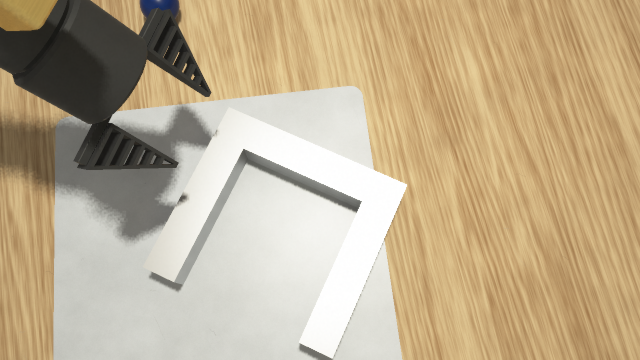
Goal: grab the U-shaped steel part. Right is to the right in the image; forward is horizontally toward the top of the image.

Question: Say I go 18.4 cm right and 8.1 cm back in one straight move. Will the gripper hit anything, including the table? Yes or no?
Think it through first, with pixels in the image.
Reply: Path of the gripper's tip: (192, 129) to (447, 237)
Height above the table: 9.4 cm to 9.4 cm
Nothing is in the way.
Answer: No
